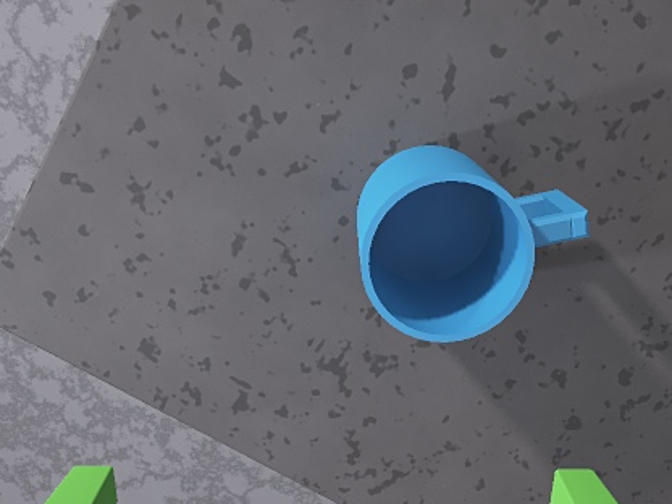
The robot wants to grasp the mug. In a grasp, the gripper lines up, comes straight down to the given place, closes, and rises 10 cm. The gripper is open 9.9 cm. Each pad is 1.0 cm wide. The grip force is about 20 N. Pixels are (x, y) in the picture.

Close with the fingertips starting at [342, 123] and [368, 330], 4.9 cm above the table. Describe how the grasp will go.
It slips out as the fingers close.
